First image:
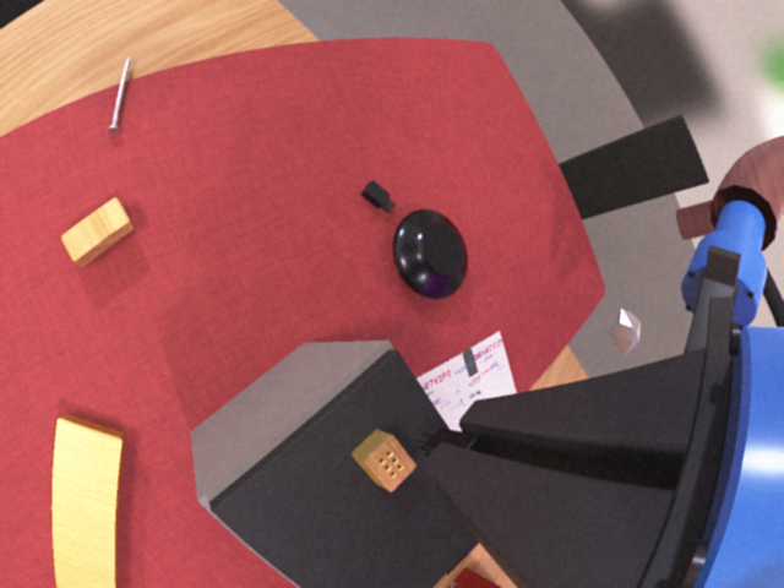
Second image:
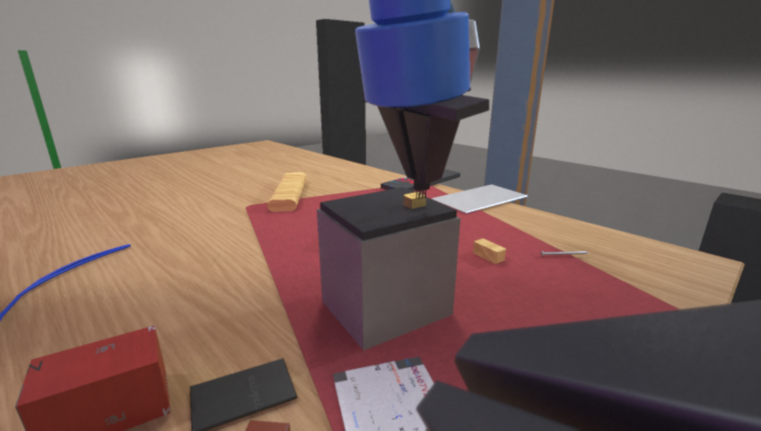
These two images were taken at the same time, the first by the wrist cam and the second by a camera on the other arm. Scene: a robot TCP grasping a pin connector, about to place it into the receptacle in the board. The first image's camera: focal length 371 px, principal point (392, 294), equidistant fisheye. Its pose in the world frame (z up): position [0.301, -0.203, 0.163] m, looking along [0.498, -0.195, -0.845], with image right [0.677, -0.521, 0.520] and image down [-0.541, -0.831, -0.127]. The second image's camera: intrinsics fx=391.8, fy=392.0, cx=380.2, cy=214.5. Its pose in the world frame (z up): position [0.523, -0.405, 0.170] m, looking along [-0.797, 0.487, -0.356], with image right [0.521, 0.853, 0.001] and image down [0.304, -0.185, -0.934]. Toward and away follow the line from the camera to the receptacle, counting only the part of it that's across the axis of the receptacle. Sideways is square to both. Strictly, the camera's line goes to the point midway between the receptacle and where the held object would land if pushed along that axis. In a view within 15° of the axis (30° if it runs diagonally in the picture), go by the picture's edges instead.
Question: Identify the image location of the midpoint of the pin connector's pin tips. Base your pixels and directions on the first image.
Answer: (424, 444)
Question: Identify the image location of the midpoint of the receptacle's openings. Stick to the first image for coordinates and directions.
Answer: (391, 463)
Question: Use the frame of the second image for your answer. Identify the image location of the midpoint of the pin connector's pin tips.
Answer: (420, 198)
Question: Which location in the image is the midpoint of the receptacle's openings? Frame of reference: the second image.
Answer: (414, 195)
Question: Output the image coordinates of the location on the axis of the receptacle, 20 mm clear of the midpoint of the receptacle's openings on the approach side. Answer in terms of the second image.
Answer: (415, 166)
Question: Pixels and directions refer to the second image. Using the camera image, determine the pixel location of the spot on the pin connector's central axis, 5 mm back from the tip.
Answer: (421, 190)
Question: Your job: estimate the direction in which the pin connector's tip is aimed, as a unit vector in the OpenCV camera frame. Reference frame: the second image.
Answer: [-0.03, 0.92, 0.39]
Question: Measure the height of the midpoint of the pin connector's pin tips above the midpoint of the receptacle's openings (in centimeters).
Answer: 0.1
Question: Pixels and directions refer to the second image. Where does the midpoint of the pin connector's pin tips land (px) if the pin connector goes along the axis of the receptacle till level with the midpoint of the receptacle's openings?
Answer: (420, 199)
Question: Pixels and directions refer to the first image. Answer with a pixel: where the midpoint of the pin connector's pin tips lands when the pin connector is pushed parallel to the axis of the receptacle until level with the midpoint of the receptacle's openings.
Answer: (421, 443)
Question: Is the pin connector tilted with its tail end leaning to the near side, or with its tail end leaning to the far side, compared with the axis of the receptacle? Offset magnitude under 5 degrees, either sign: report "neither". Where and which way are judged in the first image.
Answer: neither
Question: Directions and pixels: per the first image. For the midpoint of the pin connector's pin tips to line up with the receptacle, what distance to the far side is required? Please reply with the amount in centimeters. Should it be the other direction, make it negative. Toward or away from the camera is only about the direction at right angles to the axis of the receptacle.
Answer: -0.6
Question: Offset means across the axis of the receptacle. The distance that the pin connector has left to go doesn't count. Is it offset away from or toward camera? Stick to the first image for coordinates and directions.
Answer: Away
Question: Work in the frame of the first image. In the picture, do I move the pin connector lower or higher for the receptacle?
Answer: Move it lower in the picture.
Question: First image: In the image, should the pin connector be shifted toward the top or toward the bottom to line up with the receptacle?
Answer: Toward the bottom
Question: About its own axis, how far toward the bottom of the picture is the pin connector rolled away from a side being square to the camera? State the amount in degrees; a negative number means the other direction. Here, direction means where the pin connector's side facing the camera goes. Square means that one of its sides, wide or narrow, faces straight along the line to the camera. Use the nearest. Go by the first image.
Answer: -31
